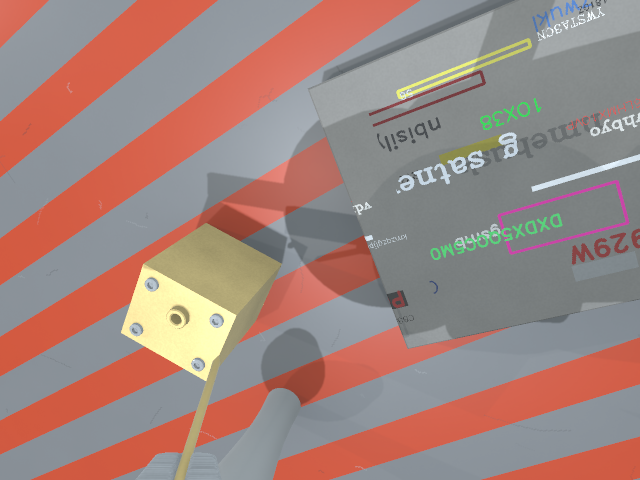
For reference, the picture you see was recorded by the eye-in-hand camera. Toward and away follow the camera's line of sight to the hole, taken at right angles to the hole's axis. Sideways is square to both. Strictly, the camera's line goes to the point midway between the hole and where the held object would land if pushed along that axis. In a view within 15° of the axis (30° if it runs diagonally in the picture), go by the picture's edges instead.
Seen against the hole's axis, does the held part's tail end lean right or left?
Right

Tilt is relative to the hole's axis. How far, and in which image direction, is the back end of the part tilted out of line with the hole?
12° to the right
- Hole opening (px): (175, 319)
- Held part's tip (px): (218, 355)
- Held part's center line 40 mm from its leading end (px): (190, 444)
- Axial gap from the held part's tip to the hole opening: 10.8 mm
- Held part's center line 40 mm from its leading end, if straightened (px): (149, 439)
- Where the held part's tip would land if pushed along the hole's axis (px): (232, 339)
